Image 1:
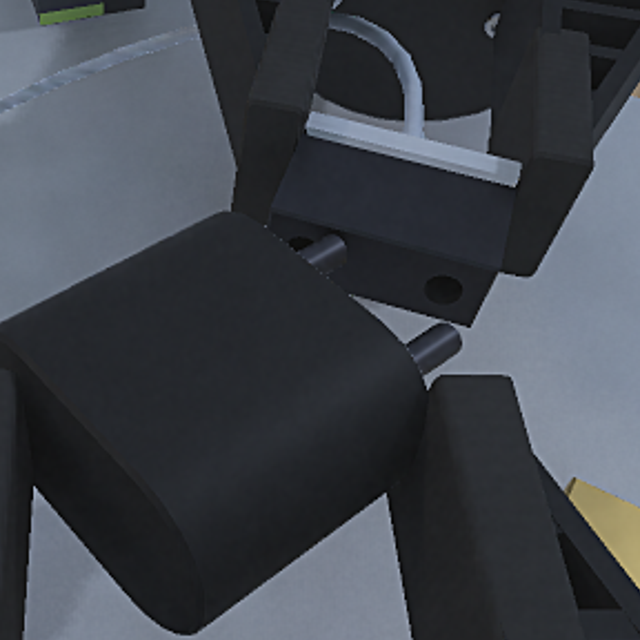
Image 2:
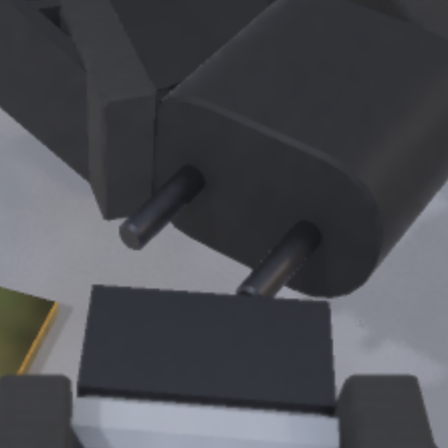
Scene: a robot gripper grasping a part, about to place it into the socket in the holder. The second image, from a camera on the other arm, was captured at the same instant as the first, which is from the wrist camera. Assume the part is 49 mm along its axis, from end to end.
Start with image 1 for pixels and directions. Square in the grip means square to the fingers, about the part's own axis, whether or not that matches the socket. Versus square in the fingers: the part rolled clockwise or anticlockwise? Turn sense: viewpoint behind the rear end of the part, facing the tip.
clockwise
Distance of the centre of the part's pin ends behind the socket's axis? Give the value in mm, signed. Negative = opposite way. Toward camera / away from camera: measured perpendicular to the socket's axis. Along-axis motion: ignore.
-2.8
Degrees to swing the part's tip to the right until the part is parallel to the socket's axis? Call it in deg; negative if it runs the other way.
-31
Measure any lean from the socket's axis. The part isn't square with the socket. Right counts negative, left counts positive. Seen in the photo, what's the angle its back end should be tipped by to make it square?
-31°
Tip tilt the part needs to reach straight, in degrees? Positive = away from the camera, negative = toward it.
-3°
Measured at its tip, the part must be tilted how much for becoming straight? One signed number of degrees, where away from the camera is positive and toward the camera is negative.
-3°
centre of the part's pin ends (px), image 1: (391, 291)
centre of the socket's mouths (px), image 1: (371, 270)
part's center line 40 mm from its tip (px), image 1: (141, 445)
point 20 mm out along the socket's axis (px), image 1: (337, 381)
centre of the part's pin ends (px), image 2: (186, 269)
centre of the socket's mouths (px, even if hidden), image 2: (205, 320)
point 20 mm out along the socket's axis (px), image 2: (210, 217)
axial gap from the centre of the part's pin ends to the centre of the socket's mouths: 6.0 mm
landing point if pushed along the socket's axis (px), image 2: (184, 302)
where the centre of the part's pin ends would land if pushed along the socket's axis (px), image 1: (400, 259)
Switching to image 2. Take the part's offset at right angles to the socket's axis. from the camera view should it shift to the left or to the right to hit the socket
to the right
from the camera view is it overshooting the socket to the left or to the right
to the left
